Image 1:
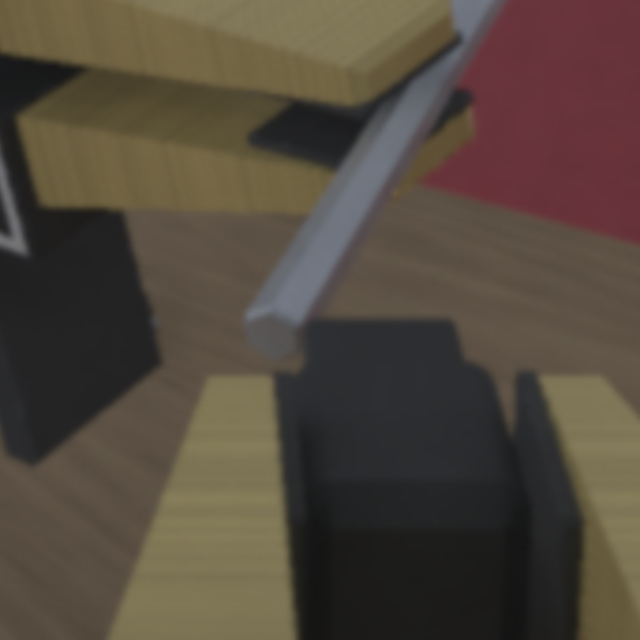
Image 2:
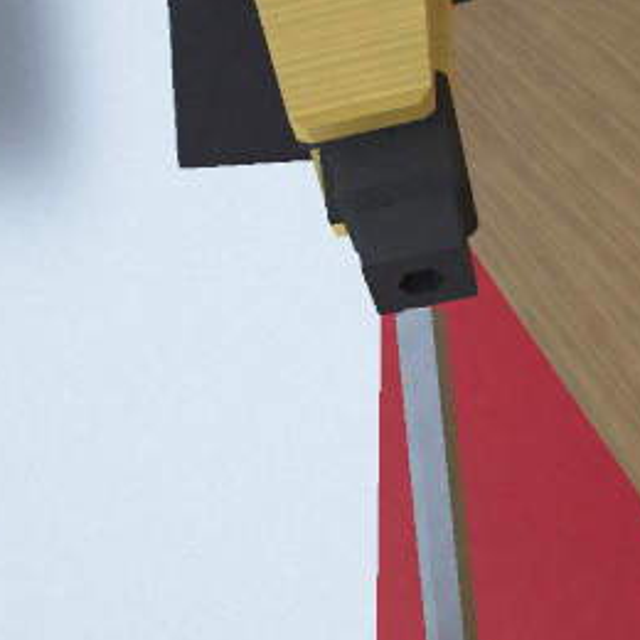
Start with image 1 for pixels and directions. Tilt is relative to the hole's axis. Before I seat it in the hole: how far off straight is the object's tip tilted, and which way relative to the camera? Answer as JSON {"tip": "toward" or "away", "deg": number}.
{"tip": "away", "deg": 3.1}

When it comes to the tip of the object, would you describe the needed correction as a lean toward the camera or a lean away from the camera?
Toward

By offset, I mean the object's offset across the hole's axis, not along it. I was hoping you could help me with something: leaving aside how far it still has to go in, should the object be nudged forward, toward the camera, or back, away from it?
back

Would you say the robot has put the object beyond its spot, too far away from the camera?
No

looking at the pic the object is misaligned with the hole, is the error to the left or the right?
to the left

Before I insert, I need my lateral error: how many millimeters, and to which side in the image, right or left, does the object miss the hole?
7 mm, left

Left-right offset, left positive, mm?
7 mm

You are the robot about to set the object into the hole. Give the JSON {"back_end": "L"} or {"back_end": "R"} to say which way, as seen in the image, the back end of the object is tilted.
{"back_end": "R"}
